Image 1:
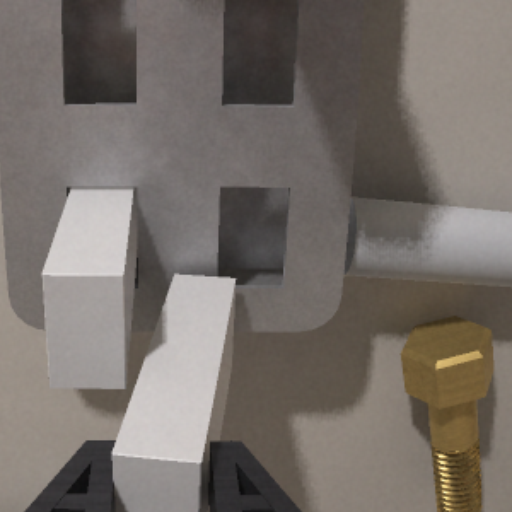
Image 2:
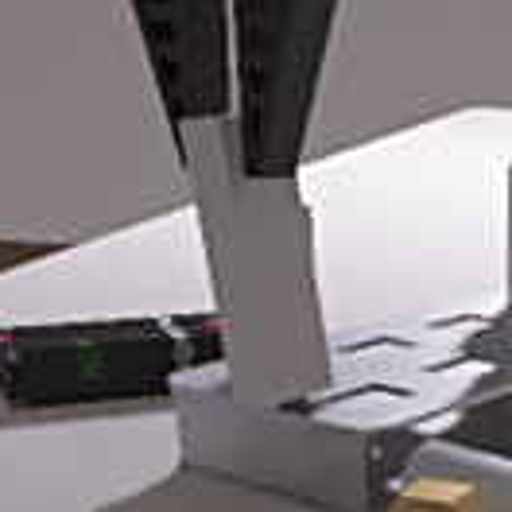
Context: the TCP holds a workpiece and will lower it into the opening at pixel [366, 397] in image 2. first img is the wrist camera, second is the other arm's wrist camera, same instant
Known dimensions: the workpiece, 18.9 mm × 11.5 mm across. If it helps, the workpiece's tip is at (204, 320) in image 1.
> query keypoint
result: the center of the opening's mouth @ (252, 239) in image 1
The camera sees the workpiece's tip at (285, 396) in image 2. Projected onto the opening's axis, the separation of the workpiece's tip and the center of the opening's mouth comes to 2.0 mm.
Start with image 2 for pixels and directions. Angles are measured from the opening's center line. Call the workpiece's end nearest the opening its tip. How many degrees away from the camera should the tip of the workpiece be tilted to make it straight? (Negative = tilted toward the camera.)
6°

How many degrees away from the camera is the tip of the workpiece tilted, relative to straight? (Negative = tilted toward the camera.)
-6°

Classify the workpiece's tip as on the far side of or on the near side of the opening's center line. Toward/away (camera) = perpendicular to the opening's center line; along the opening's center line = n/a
Near side

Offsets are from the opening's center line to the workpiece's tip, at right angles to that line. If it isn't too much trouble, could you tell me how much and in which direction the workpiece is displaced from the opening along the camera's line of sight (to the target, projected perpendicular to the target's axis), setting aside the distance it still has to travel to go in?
5.4 mm toward the camera

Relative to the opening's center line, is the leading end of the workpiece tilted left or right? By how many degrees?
6 degrees right

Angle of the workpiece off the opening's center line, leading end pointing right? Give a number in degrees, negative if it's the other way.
6

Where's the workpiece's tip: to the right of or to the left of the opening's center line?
Left

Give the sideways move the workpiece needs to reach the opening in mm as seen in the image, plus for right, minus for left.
+17.4 mm

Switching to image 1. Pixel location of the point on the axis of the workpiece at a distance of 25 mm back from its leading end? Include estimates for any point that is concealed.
(187, 390)

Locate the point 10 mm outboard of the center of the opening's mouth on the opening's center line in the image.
(258, 260)

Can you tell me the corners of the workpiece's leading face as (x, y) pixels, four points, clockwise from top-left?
(174, 273), (236, 277), (232, 365), (173, 361)

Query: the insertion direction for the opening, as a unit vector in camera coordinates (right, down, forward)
[0.00, -0.39, 0.92]

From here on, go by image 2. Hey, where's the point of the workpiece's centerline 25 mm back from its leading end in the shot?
(263, 275)

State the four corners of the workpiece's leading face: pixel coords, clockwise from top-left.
(234, 405), (297, 386), (335, 387), (272, 406)

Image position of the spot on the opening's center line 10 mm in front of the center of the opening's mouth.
(364, 351)

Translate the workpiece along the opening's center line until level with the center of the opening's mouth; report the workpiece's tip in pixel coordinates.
(286, 405)

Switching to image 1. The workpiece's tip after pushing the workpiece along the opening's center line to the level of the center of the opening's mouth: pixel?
(203, 316)
